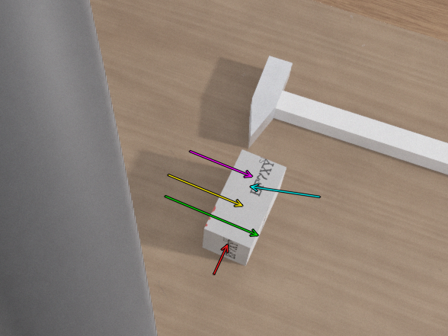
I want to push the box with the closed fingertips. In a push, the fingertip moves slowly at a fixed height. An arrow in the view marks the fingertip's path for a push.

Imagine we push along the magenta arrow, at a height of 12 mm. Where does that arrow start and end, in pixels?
From [190, 151] to [251, 176]

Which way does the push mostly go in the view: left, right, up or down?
right

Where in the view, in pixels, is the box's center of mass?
[243, 207]

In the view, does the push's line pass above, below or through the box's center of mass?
Above it

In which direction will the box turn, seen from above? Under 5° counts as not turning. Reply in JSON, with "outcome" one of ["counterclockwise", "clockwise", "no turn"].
{"outcome": "clockwise"}
